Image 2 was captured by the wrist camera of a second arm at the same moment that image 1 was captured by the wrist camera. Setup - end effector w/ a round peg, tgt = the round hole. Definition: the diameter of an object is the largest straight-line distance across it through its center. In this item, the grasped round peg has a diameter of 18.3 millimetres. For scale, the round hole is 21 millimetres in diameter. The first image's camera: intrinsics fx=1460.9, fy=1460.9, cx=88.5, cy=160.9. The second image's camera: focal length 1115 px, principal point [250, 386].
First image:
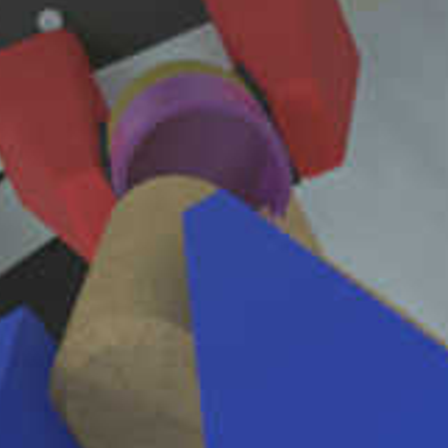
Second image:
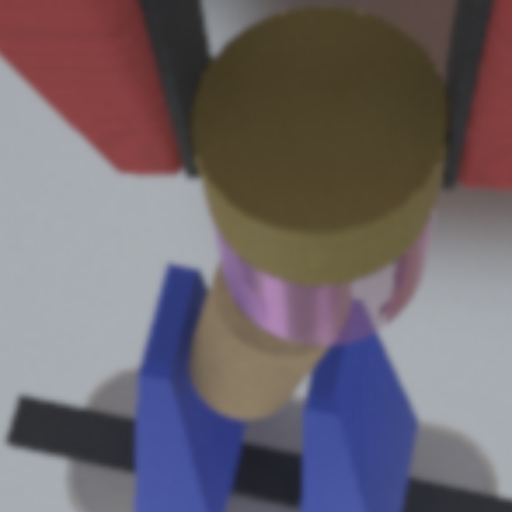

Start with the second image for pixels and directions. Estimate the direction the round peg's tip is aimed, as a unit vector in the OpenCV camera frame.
[0.14, -0.24, -0.96]
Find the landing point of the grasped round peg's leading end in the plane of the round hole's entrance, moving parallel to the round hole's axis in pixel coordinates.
[280, 239]
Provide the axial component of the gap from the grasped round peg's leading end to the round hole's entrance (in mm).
13.7 mm
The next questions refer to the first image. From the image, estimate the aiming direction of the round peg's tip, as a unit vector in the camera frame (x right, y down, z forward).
[0.16, -0.36, 0.92]
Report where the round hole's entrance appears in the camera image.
[204, 185]
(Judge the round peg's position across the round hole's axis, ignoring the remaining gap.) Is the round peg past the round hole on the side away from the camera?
Yes
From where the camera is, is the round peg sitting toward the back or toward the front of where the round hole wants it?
back
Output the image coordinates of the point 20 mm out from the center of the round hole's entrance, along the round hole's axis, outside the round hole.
[220, 228]
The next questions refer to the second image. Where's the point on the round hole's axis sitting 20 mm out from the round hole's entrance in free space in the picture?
[325, 313]
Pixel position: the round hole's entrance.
[323, 250]
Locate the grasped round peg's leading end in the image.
[285, 284]
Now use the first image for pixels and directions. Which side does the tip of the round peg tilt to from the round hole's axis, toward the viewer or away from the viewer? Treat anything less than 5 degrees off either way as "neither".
neither
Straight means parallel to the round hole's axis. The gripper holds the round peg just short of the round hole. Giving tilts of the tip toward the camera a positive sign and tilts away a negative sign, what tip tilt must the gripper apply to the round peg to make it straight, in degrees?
-4°
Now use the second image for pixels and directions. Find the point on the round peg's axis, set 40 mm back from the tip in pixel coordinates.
[244, 365]
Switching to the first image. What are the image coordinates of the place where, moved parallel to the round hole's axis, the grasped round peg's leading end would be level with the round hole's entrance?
[172, 208]
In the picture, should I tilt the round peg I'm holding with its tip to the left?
Yes
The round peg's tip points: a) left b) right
b
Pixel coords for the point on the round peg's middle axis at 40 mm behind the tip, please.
[137, 402]
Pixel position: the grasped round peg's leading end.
[180, 238]
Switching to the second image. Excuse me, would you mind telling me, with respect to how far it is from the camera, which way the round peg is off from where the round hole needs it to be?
Too far from the camera
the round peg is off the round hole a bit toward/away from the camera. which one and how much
away, 1.9 mm
